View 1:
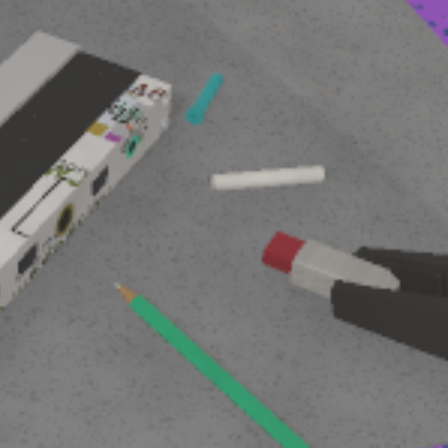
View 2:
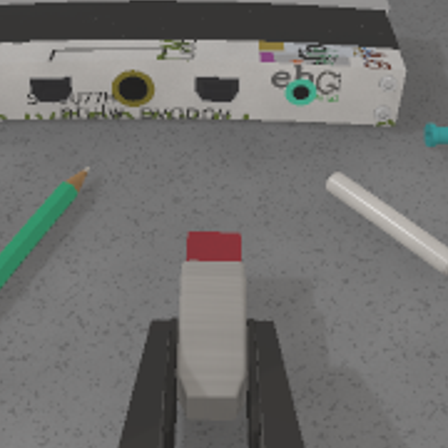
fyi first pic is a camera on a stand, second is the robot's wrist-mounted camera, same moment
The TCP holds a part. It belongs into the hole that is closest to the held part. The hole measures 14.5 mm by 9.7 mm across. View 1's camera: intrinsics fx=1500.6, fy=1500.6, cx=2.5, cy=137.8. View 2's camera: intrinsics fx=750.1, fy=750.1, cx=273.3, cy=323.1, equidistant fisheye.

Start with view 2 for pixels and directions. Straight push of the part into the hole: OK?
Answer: Yes. It's lined up and straight, so push it straight in.
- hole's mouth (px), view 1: (99, 182)
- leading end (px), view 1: (269, 248)
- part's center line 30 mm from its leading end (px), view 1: (339, 276)
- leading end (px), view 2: (213, 243)
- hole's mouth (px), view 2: (217, 89)
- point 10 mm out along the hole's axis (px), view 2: (216, 105)
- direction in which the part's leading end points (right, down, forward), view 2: [-0.04, -0.76, 0.65]
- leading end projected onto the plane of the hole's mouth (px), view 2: (217, 89)
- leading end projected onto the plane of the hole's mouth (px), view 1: (99, 181)
